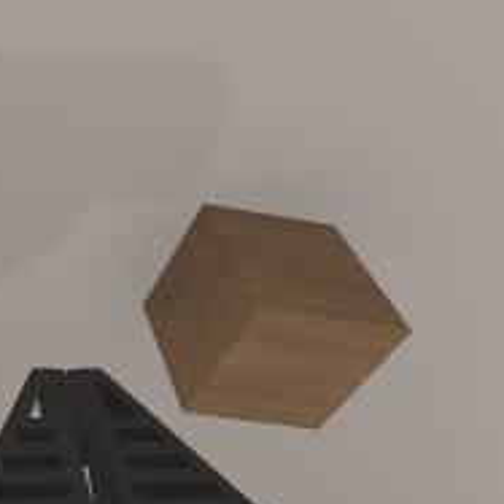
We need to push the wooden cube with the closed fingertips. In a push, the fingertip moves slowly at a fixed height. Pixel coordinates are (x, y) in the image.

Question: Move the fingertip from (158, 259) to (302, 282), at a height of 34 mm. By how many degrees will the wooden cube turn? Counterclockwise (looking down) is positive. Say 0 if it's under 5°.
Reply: -46
